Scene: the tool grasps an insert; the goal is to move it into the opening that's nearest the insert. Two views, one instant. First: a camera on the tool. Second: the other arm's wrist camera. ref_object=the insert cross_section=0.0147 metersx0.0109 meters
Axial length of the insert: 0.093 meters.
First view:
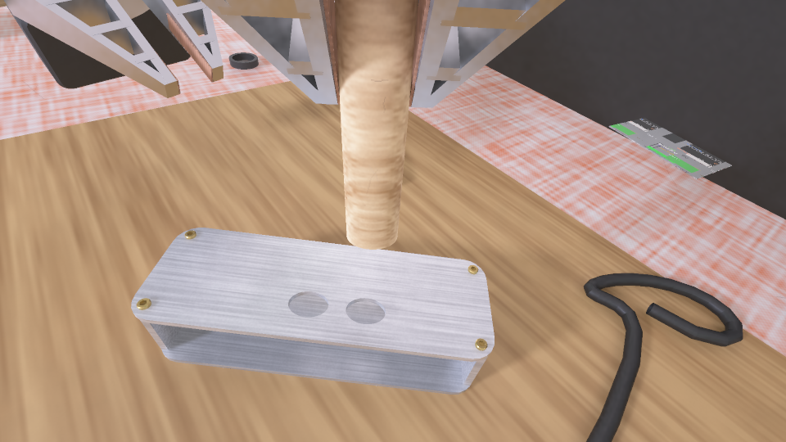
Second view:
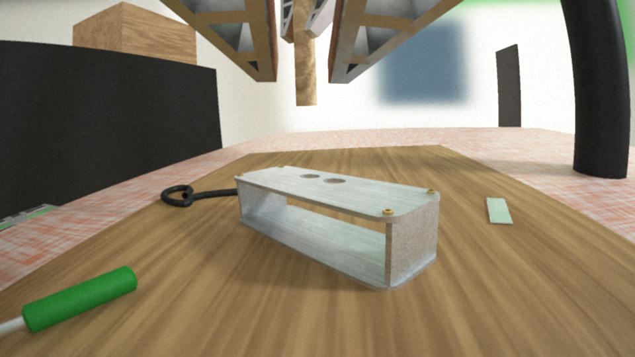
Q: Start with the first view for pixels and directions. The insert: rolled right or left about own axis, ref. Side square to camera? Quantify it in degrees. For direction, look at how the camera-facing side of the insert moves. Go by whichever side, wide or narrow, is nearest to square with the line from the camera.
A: 0°
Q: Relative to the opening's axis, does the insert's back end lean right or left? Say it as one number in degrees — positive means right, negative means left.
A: -3
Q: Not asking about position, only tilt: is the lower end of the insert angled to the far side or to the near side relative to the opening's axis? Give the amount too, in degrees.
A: 0°
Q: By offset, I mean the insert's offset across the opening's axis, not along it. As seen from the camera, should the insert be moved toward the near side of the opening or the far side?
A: far
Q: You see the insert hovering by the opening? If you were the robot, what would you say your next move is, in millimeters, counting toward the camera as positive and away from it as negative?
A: -1.4 mm
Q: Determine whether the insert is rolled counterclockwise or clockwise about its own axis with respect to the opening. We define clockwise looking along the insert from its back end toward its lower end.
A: counterclockwise
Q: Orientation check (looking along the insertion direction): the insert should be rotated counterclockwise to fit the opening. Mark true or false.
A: False
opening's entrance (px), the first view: x=365, y=310
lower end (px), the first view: x=372, y=235
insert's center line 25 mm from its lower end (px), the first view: x=373, y=164
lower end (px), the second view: x=306, y=106
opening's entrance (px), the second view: x=309, y=176
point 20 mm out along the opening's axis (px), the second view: x=307, y=143
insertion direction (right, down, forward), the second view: [0.06, 0.97, 0.22]
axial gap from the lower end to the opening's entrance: 42.5 mm
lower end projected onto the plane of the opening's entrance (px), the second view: x=311, y=175
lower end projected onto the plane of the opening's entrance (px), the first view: x=365, y=314
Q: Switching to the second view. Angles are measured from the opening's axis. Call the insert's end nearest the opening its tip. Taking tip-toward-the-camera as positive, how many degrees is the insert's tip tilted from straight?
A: -2 degrees
